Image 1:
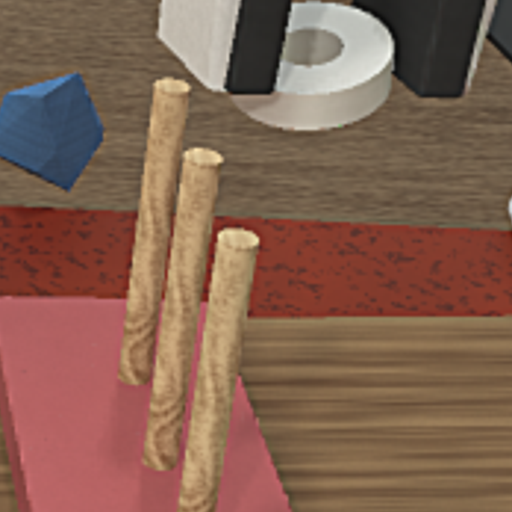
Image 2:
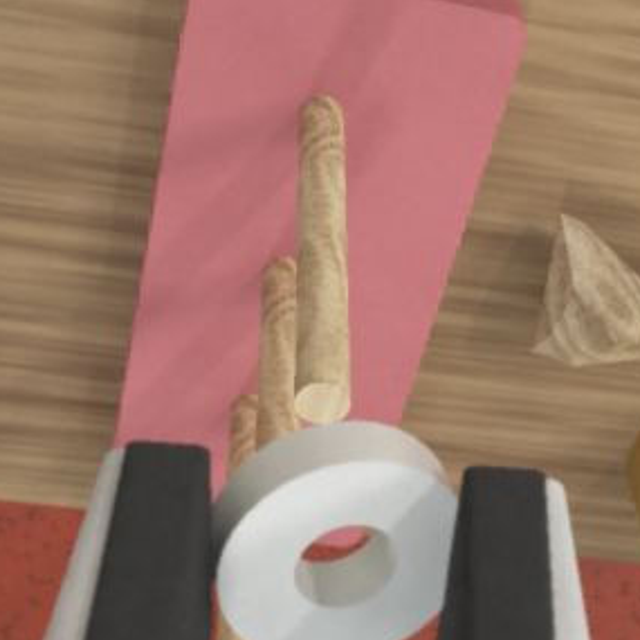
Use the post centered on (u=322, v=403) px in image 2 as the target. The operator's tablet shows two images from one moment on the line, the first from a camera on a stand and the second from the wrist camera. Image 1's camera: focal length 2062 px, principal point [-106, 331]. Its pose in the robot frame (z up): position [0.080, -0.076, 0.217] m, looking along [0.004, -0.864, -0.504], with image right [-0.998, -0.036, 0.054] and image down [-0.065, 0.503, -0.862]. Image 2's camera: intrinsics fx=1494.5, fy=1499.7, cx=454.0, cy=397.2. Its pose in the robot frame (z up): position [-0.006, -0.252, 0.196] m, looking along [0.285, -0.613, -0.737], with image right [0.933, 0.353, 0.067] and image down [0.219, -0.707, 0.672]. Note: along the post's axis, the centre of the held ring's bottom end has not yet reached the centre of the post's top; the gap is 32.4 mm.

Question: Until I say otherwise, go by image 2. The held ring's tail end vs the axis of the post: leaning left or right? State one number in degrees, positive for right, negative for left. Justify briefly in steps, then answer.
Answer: Leading end at [330, 522]
10 mm back along its center line: [356, 595]
If it were straight, that would be at [330, 608]
The difference has a component of 26.3 px right
At about 11.75 px/mm, that's 26.3 / 11.75 = 2.2 mm
Its tail end leans asin(2.2 / 10) = 13° that way, so its leading end points left
Answer: 13
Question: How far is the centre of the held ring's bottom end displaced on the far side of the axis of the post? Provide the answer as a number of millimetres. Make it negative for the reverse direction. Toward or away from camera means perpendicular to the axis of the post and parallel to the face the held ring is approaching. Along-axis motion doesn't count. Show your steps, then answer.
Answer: Image 2: leading end at [330, 522], post at [322, 403]
Image 1: leading end at [309, 84], post at [238, 238]
Let g be the gap along the axis, d the offset away from image 2's camera, and s the offset to the right in image 2
s ≈ 0.7 mm
In image 2 it looks 10.7 mm out along the axis: 0.68 g + 0.74 d = 10.7
In image 1 it looks 22.8 mm out along the axis: 0.89 g + 0.4 d - 0.21 s = 22.8
Solving: g = 32.9 mm, d = -15.7 mm
Answer: -15.7
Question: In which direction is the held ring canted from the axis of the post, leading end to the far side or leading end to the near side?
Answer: Far side
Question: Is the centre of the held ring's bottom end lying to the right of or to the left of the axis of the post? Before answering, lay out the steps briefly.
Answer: Leading end at [330, 522], post at [322, 403]
Gap along the axis ≈ 32.4 mm
Pushed straight on, it lands at [328, 297]
Its miss has a component of 6.4 px right
Scale that way ≈ 9.14 px/mm
Offset = 6.4 / 9.14 = 0.7 mm
Answer: Right
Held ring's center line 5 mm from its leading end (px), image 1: [309, 54]
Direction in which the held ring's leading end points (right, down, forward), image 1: [0.13, 0.75, 0.65]
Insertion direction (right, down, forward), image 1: [-0.05, 0.86, 0.50]
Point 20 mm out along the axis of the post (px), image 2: [322, 534]
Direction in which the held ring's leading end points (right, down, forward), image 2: [-0.29, -0.55, 0.78]
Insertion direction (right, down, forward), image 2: [-0.07, -0.67, 0.74]
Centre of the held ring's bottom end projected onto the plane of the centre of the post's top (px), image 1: [275, 285]
